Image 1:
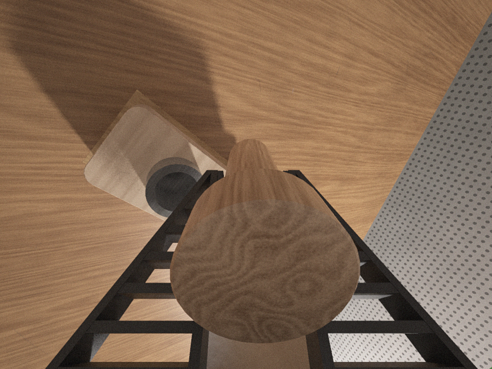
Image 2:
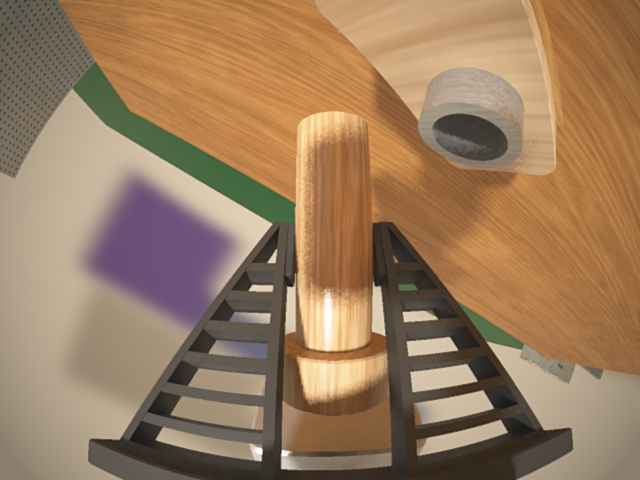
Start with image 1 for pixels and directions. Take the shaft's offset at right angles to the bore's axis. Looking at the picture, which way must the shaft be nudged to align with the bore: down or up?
Down
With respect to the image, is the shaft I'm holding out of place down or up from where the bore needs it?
up
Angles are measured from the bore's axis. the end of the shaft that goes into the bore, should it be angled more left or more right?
left
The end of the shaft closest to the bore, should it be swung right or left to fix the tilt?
It should be swung left.
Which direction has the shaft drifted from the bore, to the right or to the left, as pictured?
It has drifted to the right.
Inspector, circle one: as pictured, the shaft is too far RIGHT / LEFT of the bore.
Right
